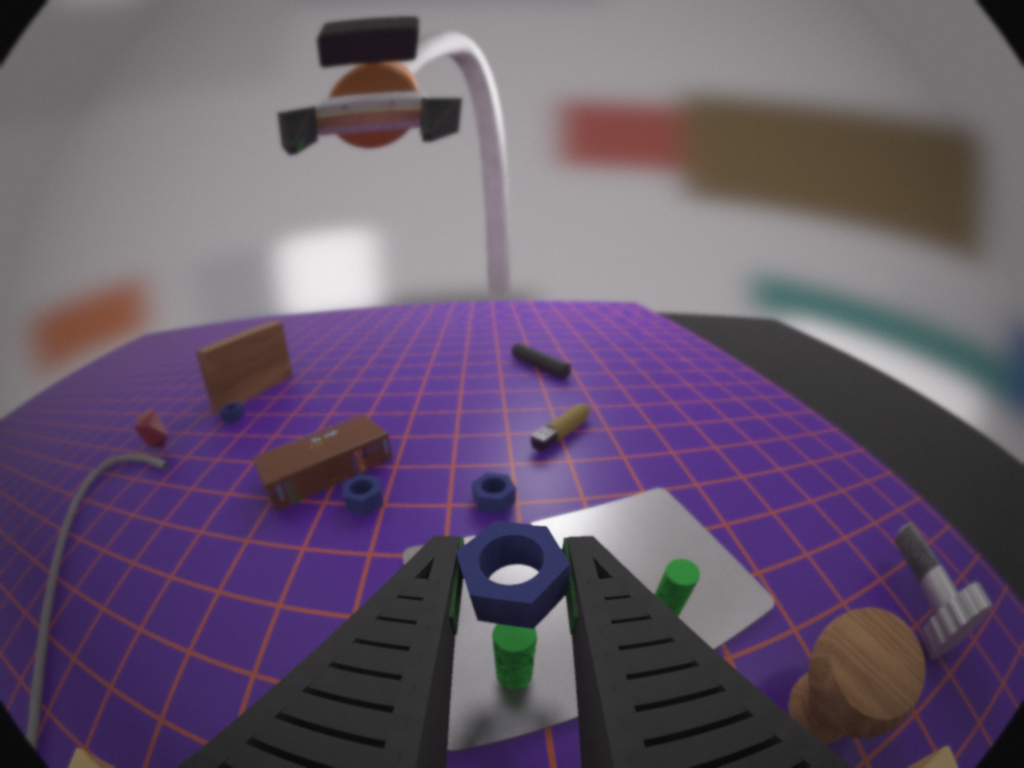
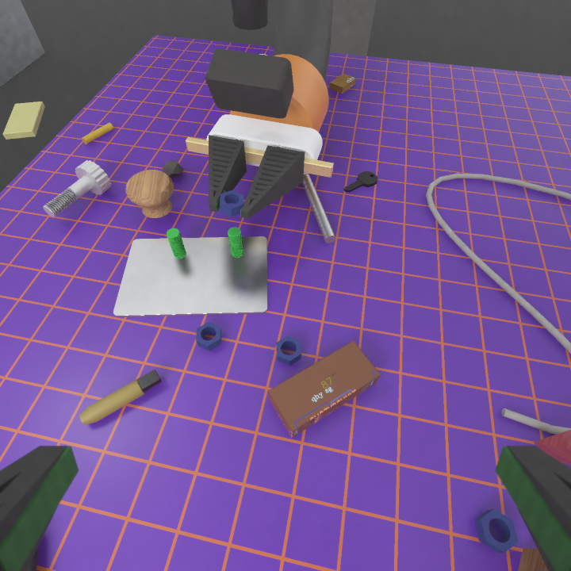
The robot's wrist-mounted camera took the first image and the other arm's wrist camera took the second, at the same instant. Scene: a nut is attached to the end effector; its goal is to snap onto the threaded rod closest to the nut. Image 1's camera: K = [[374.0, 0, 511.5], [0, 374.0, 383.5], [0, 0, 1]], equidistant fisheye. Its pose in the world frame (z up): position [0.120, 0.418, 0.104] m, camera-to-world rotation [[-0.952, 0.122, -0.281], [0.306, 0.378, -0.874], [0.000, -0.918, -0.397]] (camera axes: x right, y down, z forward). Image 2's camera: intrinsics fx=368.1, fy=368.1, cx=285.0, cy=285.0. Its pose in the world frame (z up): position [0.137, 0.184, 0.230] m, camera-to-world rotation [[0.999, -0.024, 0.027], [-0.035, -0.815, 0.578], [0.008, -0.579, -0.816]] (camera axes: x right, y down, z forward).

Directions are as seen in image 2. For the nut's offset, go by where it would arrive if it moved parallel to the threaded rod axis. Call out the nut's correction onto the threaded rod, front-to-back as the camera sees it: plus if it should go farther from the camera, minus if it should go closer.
-1.9 mm

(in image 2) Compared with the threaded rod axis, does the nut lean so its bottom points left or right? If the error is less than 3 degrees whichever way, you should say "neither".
Left

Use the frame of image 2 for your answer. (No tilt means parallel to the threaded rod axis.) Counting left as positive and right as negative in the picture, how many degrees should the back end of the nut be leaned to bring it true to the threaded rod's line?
5°

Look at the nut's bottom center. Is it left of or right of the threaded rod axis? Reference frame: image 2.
Right

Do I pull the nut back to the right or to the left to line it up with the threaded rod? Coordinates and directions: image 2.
left

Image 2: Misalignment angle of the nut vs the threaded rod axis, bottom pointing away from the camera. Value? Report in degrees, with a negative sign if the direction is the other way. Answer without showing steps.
1

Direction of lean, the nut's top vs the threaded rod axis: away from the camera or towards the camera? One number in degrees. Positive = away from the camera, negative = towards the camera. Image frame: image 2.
-1
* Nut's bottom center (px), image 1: (515, 587)
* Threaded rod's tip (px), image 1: (514, 633)
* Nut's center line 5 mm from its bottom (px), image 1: (513, 571)
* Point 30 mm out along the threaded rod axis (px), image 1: (515, 547)
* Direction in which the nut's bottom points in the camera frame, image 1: [0.09, 0.91, 0.41]
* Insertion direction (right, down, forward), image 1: [0.00, 0.92, 0.40]
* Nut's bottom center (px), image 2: (232, 208)
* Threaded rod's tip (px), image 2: (234, 231)
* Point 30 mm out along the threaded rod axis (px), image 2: (229, 201)
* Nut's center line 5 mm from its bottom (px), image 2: (231, 202)
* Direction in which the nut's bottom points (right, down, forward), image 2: [-0.10, 0.57, 0.82]
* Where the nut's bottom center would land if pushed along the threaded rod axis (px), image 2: (235, 229)
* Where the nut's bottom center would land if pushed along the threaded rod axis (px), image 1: (514, 641)
